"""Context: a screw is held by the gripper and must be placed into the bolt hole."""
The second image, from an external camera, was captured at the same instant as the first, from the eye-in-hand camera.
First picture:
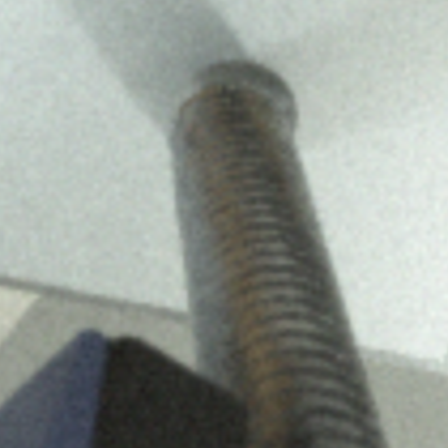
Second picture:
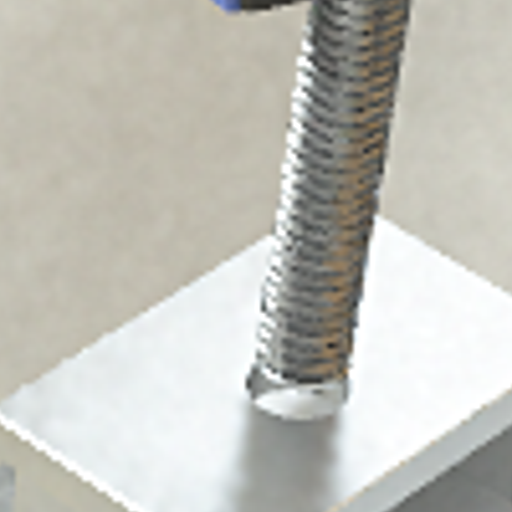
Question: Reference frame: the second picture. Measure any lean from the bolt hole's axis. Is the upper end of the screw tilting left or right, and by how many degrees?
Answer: Right, 3 degrees
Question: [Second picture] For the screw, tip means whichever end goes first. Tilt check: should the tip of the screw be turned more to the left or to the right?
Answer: right
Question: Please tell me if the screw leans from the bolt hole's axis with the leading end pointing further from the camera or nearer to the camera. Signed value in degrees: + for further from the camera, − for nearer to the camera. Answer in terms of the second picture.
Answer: +1
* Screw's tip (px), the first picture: (229, 134)
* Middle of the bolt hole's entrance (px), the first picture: (234, 119)
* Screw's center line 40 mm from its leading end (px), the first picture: (278, 364)
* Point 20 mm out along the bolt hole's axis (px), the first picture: (255, 224)
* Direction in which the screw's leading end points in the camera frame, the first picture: [-0.14, -0.24, 0.96]
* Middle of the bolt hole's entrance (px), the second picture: (298, 384)
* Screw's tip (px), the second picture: (302, 361)
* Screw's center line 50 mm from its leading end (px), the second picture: (356, 28)
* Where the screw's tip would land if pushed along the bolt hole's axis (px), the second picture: (300, 381)
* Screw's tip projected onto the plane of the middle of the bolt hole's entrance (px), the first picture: (226, 120)
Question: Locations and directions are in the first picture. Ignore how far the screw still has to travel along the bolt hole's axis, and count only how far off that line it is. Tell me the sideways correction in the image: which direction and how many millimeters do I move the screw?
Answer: Right, 0.8 mm
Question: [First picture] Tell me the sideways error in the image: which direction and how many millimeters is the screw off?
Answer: Left, 0.8 mm
